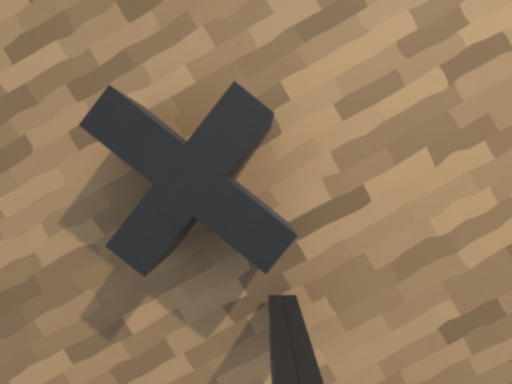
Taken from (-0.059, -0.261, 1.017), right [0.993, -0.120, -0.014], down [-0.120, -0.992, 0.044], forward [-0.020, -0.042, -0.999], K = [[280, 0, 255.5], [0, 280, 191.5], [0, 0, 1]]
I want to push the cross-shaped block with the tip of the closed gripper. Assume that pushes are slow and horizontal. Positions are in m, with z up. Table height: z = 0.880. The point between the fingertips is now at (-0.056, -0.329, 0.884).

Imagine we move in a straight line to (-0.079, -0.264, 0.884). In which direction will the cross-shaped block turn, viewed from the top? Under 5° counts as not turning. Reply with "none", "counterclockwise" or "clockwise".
counterclockwise

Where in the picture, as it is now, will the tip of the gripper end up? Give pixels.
(219, 190)

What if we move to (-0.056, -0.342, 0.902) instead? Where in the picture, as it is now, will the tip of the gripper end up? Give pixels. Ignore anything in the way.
(289, 367)
